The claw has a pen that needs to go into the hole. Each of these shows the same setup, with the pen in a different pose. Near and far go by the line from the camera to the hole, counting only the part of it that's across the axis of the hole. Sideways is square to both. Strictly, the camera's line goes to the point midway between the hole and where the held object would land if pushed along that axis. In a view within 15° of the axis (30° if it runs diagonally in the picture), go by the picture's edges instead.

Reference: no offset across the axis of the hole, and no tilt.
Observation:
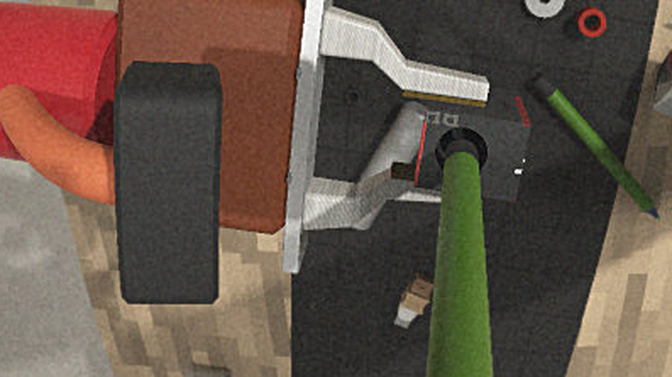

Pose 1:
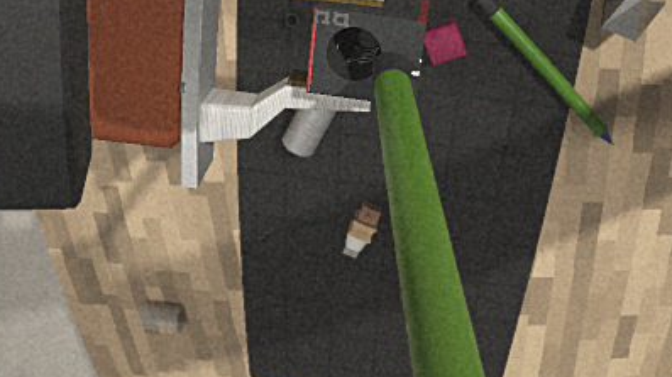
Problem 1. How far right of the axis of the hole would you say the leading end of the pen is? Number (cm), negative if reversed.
1.06
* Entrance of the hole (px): (353,54)
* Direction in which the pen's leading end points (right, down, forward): [-0.14, -0.50, 0.86]

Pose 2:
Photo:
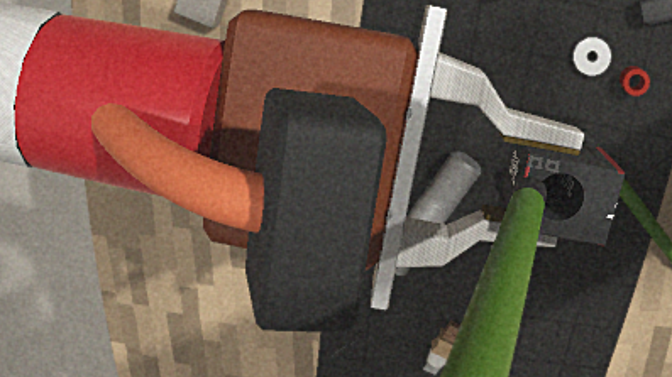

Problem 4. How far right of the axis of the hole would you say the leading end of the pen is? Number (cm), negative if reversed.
-0.76

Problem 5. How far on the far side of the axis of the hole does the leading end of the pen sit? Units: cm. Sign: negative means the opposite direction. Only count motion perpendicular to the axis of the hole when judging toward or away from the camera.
-0.84
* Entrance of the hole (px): (559,197)
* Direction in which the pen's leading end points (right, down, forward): [0.21, -0.20, 0.96]

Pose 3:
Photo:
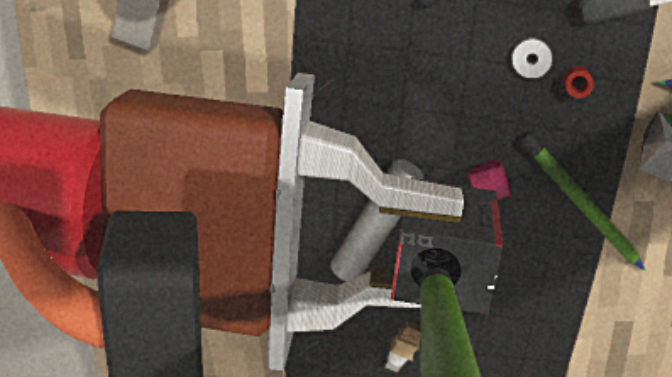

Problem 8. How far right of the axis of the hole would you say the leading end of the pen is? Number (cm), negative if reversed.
0.04

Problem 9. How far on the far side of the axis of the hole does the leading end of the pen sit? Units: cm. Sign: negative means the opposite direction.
0.36
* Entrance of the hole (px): (435,270)
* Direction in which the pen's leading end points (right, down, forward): [-0.03, 0.04, 1.00]

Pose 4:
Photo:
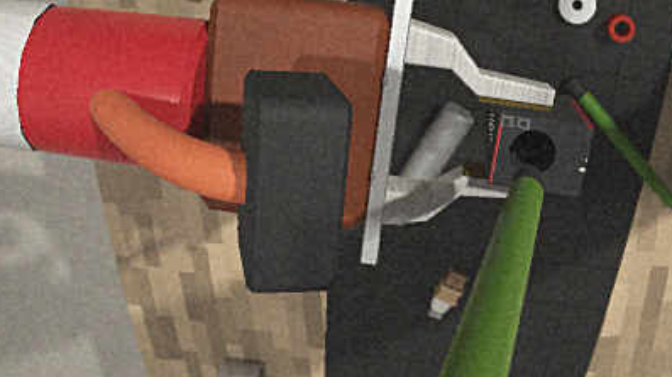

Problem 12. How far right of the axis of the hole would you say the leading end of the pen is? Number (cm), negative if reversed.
-0.34
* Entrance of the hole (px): (532,152)
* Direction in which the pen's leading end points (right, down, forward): [0.21, -0.23, 0.95]
